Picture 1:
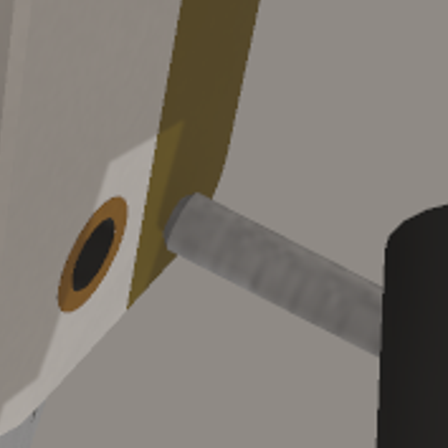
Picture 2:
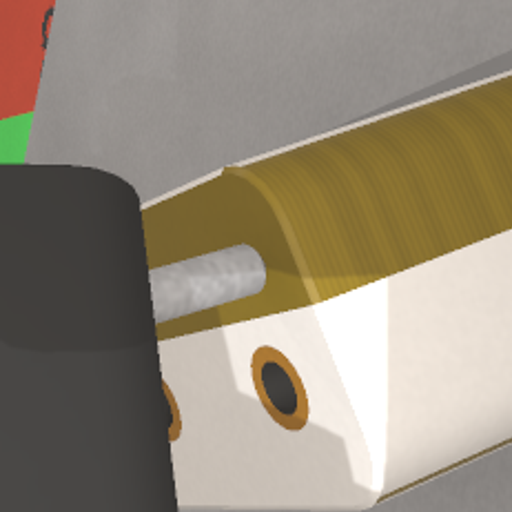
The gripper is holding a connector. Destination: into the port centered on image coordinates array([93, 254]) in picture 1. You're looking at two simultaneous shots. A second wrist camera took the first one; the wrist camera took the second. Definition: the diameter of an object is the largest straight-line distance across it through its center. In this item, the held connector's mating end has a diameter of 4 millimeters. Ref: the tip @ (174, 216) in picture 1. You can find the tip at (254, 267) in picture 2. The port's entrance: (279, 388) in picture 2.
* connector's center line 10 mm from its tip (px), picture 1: (317, 289)
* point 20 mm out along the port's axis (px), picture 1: (414, 404)
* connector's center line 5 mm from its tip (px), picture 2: (204, 281)
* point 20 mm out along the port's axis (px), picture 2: (65, 474)
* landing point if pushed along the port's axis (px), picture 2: (257, 266)
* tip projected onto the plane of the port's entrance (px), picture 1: (169, 214)
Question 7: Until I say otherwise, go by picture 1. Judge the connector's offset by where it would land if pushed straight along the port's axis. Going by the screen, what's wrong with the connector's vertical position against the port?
It's high
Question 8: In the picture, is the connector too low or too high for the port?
It's too high in the picture.
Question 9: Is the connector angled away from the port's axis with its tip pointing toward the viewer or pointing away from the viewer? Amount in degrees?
toward, 7 degrees
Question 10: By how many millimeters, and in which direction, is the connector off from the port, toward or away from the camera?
9.7 mm away from the camera
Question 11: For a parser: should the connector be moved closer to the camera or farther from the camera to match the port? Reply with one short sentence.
It should be moved closer to the camera.
